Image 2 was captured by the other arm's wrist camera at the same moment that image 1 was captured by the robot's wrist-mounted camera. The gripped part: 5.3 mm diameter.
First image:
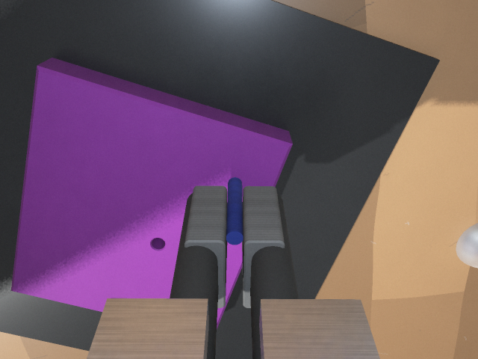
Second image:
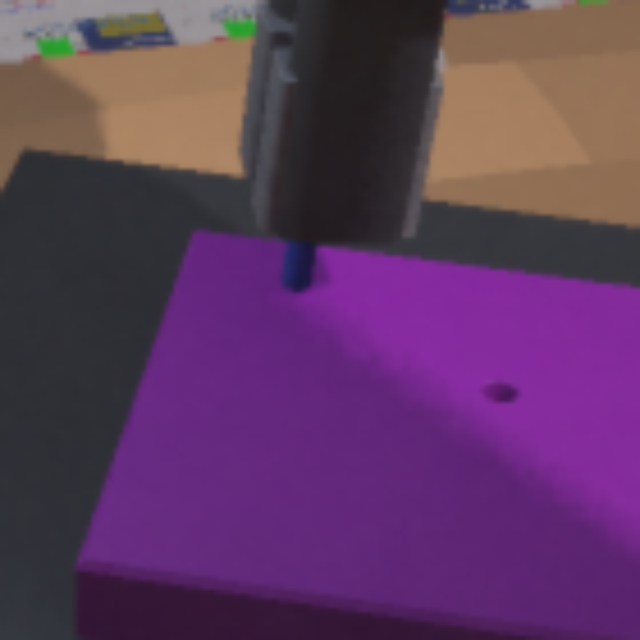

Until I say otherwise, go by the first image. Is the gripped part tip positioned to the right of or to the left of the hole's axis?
right
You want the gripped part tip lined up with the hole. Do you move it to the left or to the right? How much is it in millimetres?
25.3 mm left
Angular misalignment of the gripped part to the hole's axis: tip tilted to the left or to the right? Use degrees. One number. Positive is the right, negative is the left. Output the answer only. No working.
-1
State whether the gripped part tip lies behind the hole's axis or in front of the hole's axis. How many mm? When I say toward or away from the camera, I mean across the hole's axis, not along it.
33.1 mm in front
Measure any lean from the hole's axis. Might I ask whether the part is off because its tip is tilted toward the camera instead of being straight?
Yes
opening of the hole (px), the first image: (158, 244)
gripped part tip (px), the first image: (234, 183)
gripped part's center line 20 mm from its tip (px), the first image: (234, 214)
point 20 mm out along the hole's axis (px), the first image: (149, 276)
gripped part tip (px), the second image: (296, 283)
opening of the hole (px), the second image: (500, 390)
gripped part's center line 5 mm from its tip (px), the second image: (299, 258)
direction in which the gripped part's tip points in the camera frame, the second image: [-0.11, 0.82, 0.56]
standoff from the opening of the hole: 1.2 mm
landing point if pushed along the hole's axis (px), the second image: (295, 289)
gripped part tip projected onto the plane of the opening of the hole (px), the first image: (234, 182)
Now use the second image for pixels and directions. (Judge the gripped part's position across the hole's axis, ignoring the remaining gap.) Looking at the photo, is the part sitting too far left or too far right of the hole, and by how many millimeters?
Too far left, 35.1 mm
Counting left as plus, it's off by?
35.1 mm
